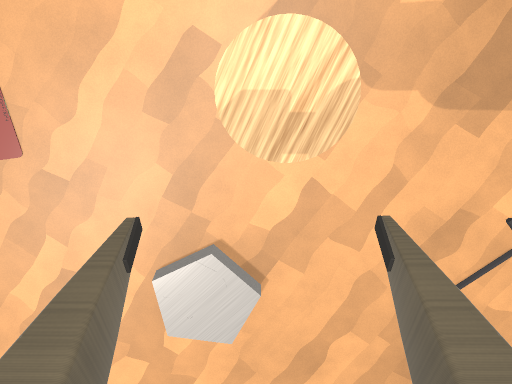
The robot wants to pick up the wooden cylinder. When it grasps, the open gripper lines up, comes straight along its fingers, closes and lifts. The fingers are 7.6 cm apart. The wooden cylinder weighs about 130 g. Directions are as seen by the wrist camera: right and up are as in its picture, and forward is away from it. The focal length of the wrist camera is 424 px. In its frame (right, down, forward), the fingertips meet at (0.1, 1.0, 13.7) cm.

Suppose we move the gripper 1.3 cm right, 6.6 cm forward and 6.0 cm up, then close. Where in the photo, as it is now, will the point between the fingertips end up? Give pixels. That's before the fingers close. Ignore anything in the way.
(284, 88)

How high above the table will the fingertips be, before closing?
4.3 cm

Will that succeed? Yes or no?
Yes

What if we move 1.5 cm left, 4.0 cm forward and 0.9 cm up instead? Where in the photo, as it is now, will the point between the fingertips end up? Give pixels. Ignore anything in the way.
(221, 194)

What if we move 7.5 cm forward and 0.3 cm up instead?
(257, 205)

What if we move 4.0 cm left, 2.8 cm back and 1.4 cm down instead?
(104, 283)

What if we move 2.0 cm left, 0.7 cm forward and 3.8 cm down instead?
(198, 333)
